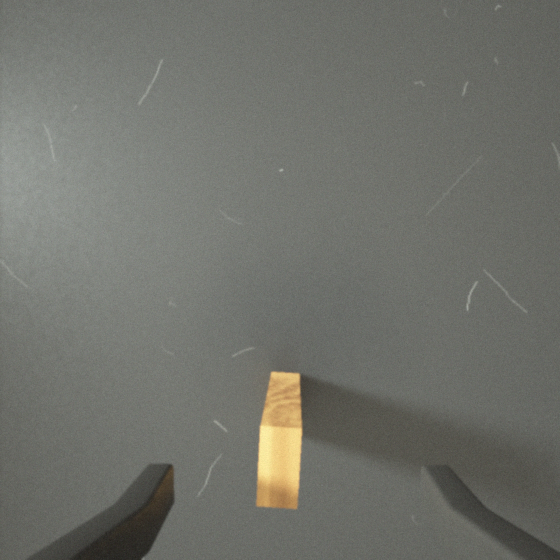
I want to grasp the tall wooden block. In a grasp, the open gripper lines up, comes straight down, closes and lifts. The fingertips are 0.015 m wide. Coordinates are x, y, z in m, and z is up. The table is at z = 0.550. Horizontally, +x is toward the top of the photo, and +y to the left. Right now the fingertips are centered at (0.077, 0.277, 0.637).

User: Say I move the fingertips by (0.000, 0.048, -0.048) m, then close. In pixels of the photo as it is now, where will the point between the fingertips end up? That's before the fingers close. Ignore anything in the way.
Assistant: (191, 429)

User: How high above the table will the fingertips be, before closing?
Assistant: 0.039 m

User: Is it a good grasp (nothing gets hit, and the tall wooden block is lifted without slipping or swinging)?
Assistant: No.
